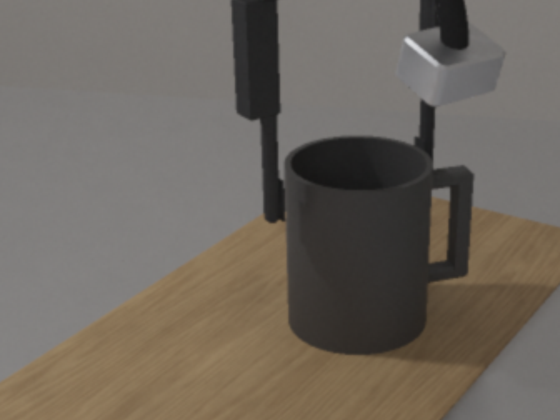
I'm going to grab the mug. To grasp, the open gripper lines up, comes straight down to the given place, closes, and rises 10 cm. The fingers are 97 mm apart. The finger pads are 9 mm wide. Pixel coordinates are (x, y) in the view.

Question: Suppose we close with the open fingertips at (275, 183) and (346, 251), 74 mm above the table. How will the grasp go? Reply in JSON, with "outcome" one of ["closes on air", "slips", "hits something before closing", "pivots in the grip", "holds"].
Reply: {"outcome": "slips"}
